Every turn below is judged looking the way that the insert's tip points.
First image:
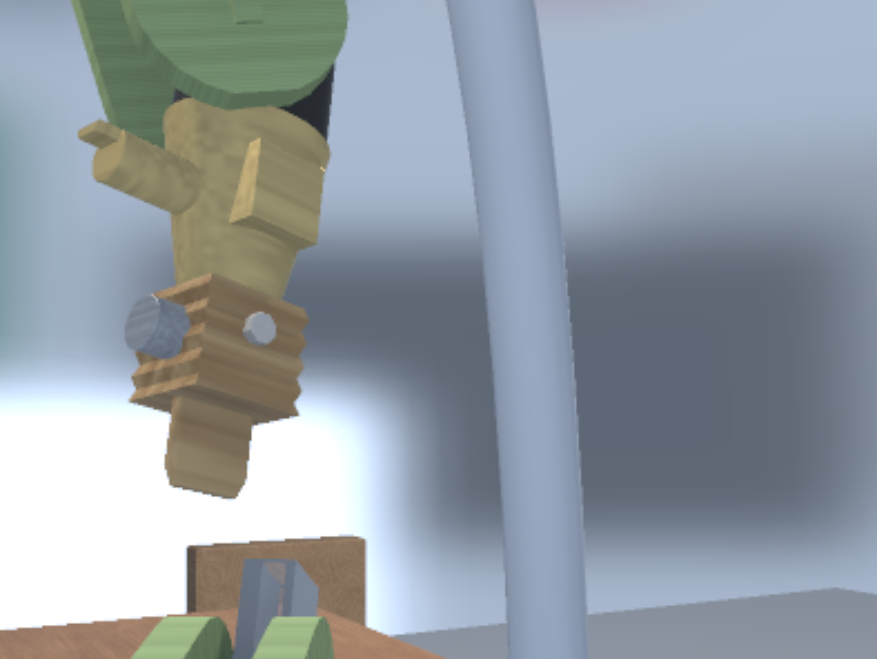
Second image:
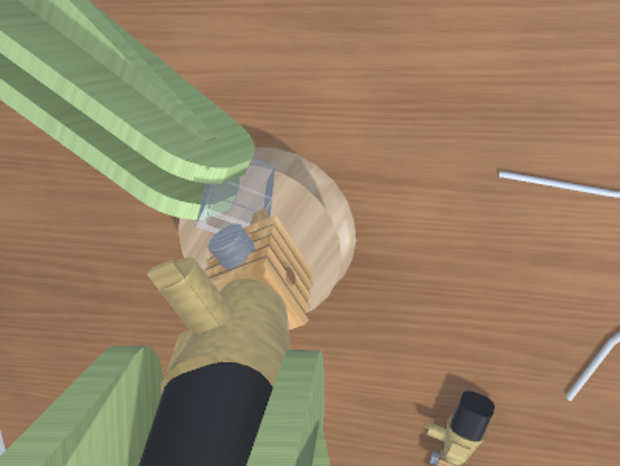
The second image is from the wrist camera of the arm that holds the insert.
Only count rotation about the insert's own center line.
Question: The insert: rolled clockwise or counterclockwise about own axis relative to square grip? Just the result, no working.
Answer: Counterclockwise
